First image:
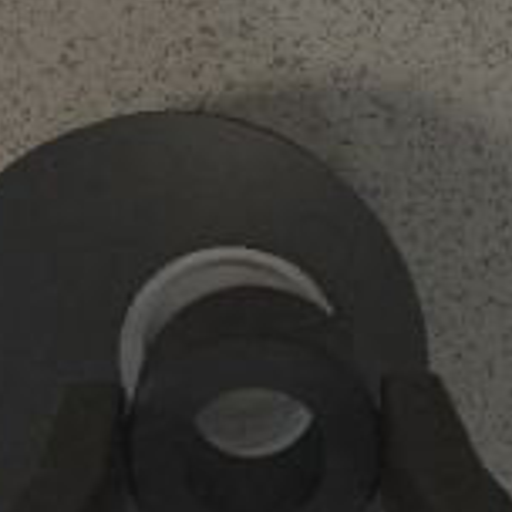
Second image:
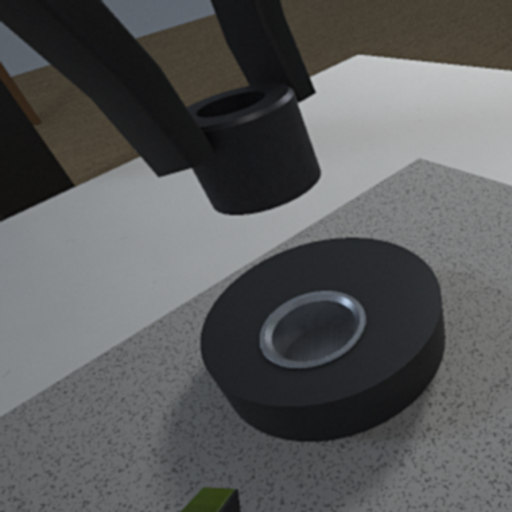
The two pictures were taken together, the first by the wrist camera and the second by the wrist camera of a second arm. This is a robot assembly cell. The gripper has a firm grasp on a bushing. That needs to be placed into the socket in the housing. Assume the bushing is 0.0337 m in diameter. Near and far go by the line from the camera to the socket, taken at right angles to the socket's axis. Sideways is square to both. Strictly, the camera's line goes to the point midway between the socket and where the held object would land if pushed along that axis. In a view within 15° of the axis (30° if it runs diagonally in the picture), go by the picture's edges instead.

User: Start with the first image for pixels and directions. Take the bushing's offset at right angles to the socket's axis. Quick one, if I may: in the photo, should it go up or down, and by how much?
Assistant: Down, 9 mm

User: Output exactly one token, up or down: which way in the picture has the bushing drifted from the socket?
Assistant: up

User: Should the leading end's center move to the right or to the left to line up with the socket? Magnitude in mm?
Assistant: left, 4 mm

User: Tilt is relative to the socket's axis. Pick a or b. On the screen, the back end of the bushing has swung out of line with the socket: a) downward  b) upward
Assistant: a

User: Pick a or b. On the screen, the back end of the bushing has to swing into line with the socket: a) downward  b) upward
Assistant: b

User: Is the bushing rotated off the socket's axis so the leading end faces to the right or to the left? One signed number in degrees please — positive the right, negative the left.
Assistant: 0
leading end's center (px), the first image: (251, 396)
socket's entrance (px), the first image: (230, 356)
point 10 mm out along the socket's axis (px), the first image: (230, 367)
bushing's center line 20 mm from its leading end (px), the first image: (253, 446)
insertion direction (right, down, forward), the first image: [0.00, -0.22, 0.98]
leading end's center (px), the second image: (267, 186)
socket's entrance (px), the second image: (312, 325)
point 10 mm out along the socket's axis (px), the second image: (306, 308)
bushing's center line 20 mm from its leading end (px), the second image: (237, 118)
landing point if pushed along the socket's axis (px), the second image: (324, 337)
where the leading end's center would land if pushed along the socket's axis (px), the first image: (249, 313)

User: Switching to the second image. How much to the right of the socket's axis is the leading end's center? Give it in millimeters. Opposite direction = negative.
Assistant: 2

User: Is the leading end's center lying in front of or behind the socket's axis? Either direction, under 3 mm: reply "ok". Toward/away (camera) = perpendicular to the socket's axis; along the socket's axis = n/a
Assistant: in front

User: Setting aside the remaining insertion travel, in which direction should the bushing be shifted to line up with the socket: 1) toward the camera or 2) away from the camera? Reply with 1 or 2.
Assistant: 2
